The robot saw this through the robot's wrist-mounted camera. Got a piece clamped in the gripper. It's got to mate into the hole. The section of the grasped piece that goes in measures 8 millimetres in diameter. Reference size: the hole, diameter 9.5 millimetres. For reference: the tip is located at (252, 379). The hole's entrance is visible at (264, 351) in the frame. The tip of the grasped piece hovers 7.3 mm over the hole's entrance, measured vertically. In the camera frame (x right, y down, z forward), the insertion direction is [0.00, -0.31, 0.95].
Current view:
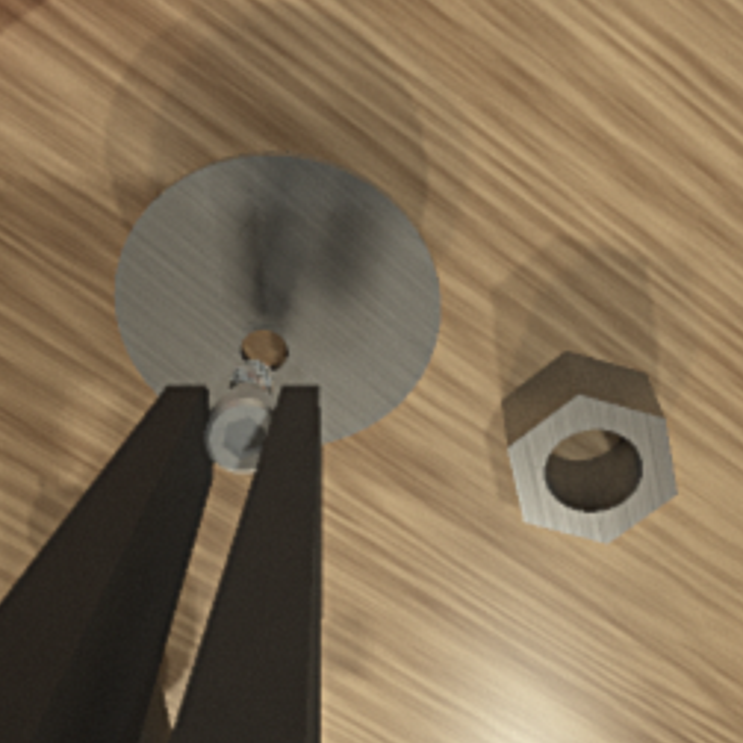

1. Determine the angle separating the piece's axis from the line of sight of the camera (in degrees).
19
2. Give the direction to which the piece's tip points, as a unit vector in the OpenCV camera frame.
[-0.14, -0.08, 0.99]
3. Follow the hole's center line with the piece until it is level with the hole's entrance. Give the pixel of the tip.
(258, 358)
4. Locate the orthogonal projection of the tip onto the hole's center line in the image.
(257, 372)
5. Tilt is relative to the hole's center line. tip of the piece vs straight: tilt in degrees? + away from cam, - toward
+15°
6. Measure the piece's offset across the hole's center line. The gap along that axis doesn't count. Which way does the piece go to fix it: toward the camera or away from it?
Toward the camera, 1.9 mm.
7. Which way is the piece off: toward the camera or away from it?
Away from the camera, 1.9 mm.
